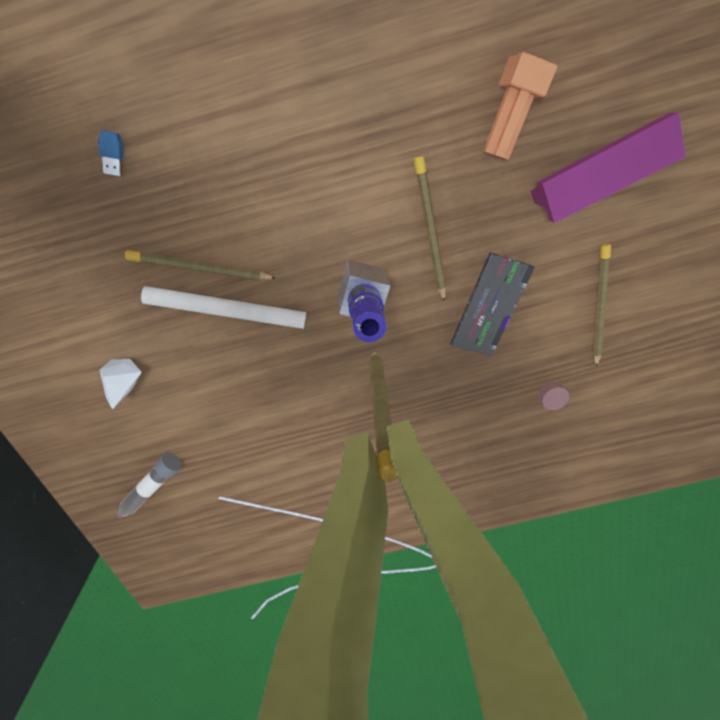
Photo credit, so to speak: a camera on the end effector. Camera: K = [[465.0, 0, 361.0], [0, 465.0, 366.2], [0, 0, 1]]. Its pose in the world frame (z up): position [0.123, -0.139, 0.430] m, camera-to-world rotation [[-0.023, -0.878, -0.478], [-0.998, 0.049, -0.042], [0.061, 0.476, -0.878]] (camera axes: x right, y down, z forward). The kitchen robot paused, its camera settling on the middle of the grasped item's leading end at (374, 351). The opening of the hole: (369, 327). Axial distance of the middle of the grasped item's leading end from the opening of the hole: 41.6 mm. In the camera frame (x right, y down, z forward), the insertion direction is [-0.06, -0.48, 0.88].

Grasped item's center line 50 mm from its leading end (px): (378, 388)
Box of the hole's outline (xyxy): [360, 318, 379, 336]
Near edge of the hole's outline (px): (368, 318)
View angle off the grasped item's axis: 22 degrees
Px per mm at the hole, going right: 1.4
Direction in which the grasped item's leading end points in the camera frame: [-0.02, -0.40, 0.91]
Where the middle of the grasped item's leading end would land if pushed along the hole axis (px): (369, 324)
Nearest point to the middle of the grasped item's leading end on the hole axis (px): (375, 354)
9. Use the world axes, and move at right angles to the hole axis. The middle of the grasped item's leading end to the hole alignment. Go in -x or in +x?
-x
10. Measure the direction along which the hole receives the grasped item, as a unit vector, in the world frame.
[0.00, 0.00, -1.00]
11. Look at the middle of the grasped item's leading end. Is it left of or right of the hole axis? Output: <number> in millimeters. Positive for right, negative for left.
-0.1
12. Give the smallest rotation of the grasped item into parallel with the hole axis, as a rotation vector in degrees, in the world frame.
[2, -5, 0]
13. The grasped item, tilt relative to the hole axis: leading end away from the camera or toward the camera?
Away
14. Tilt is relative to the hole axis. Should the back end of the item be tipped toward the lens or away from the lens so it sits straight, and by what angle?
Away from the lens, 5°
